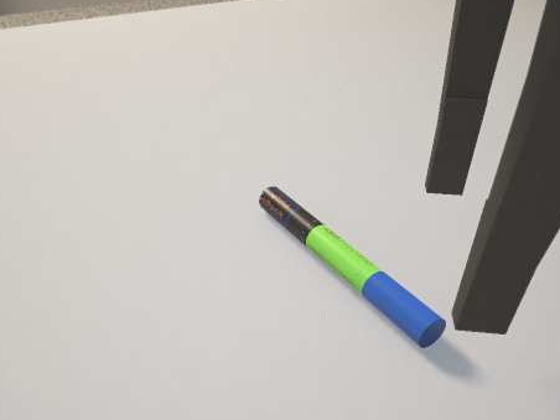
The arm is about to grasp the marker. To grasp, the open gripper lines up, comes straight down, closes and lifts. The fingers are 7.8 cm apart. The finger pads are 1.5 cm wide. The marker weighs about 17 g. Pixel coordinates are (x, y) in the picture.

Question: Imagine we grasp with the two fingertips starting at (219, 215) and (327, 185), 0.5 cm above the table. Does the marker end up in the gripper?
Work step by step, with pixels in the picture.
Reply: Way in: clear.
The fingers overlap it by 1.1 cm from their tips.
Width at the pads: 1.5 cm
Once gripped, the pads press on it head-on.
Weight: about 17 g
Center of mass: (338, 255), 6.8 cm horizontally from the middle of where it's gripped
The pads can hold that.
Answer: Yes
